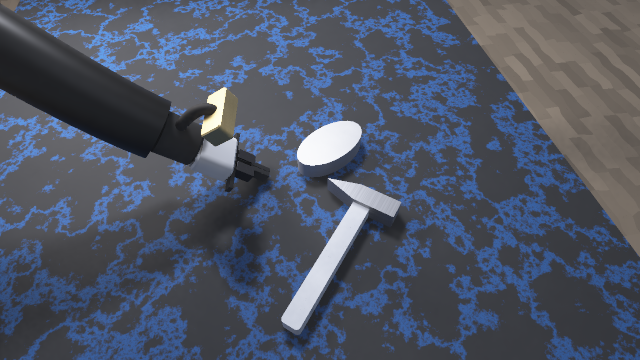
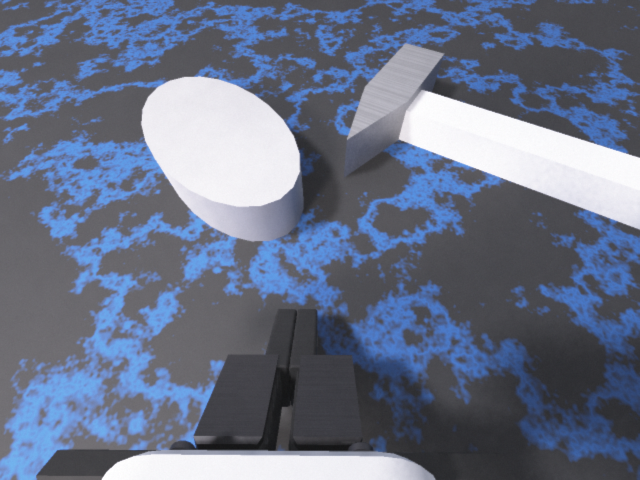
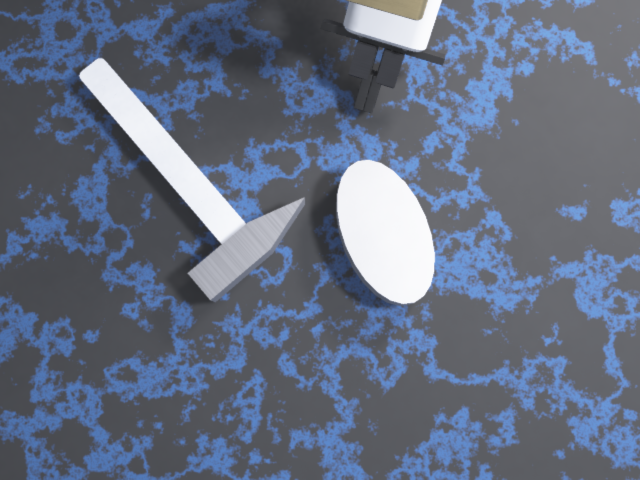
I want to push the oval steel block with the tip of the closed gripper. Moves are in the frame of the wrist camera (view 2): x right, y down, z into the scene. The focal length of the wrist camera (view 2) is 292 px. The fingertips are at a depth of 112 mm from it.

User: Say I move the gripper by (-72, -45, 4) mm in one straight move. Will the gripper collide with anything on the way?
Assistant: No.
